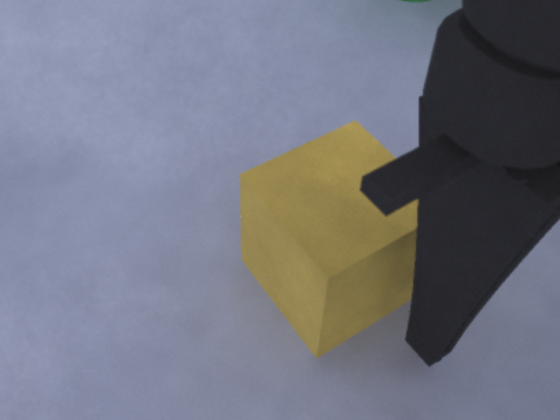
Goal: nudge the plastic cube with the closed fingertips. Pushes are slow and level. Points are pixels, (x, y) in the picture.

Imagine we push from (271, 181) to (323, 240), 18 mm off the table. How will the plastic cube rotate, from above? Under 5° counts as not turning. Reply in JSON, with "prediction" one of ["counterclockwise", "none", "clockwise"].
{"prediction": "none"}
